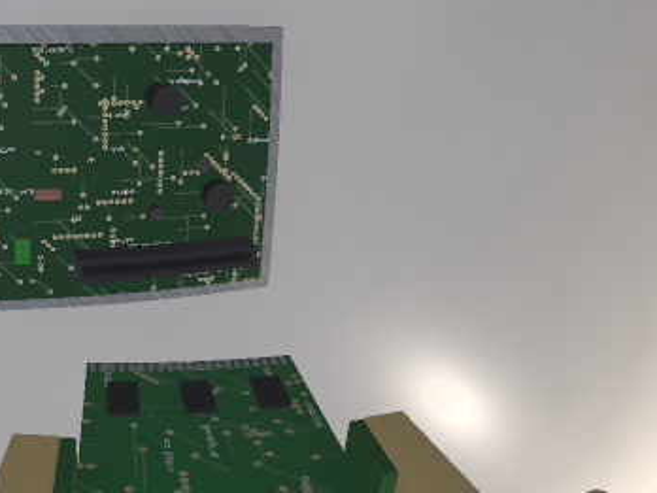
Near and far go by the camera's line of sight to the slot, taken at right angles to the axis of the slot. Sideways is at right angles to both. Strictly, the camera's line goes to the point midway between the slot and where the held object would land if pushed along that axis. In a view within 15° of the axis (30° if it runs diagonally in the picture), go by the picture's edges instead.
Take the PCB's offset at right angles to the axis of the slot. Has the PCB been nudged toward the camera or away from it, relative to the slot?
Away from it
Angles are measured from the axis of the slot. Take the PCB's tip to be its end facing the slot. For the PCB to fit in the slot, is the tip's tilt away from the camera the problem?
Yes
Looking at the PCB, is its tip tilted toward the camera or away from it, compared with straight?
away
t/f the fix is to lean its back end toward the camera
false
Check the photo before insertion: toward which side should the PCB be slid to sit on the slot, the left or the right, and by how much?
The right, 8 mm
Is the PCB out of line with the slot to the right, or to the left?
left
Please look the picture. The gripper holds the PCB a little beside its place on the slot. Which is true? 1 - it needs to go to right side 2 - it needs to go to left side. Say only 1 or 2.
1
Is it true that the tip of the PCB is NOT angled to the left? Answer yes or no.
yes
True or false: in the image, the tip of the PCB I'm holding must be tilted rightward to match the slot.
False
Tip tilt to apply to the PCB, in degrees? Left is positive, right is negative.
+8°
